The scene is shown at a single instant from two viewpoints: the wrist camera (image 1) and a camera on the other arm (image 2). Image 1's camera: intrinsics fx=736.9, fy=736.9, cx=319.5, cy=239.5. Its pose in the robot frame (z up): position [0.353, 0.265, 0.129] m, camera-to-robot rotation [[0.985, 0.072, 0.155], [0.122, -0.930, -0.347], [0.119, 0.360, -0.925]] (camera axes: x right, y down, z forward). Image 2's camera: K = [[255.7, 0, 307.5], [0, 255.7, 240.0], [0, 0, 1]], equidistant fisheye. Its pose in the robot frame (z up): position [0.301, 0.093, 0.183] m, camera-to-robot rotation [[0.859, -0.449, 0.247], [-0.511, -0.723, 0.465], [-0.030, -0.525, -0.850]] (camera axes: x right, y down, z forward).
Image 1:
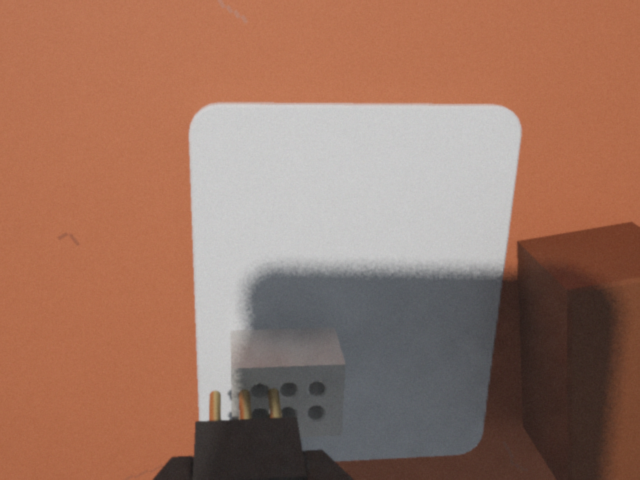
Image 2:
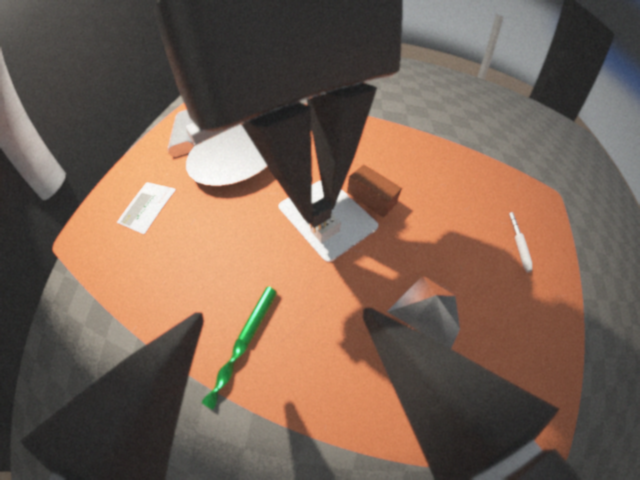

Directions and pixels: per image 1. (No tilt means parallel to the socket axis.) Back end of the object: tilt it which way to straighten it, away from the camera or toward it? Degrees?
Toward the camera, 2°
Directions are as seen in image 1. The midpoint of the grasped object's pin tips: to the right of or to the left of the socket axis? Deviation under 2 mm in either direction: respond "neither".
left
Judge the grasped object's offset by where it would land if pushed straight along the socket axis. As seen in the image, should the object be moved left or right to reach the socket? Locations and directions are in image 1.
Right
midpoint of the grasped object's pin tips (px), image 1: [244, 406]
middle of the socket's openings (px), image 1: [288, 402]
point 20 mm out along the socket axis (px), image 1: [298, 476]
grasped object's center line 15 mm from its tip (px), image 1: [247, 462]
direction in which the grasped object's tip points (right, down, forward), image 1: [-0.13, -0.39, 0.91]
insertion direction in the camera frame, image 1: [-0.12, -0.36, 0.93]
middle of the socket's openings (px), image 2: [325, 222]
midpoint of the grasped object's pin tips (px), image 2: [317, 226]
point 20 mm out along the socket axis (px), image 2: [326, 206]
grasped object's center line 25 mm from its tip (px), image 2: [318, 207]
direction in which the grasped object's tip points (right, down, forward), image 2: [0.00, 0.51, 0.86]
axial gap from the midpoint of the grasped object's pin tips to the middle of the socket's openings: 0 mm
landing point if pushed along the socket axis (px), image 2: [317, 226]
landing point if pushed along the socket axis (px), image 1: [244, 405]
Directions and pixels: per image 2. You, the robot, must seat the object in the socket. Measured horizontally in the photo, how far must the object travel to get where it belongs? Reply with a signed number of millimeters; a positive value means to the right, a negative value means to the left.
+6 mm
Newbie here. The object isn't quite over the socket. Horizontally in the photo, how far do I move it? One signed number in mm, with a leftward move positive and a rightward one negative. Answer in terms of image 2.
-6 mm
